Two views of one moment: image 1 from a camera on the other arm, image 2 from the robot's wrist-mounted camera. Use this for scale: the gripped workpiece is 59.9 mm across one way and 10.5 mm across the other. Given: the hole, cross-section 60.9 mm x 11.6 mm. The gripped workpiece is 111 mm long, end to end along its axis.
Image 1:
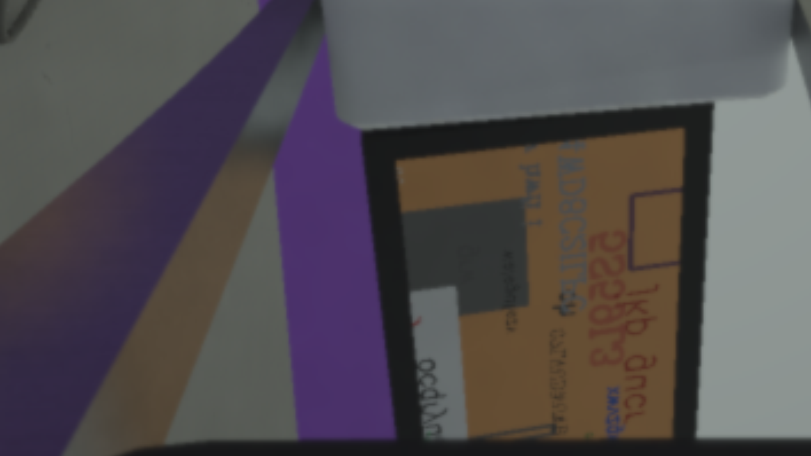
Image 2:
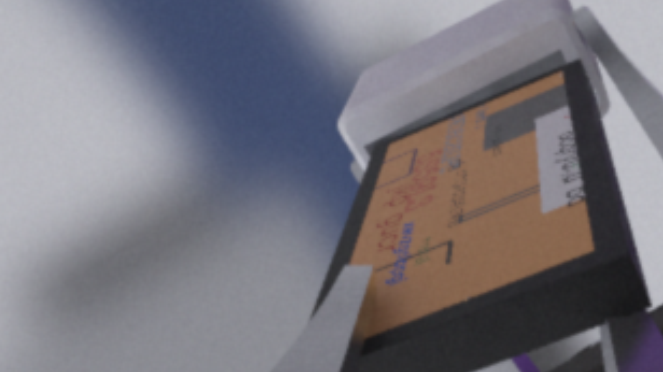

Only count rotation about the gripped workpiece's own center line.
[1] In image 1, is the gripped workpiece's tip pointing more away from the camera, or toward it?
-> toward

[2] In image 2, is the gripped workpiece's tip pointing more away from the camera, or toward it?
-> away

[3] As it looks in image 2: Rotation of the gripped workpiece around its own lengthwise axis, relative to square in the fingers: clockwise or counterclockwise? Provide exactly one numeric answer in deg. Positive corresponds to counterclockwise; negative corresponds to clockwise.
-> 24

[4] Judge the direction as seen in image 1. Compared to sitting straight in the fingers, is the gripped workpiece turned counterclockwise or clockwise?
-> clockwise
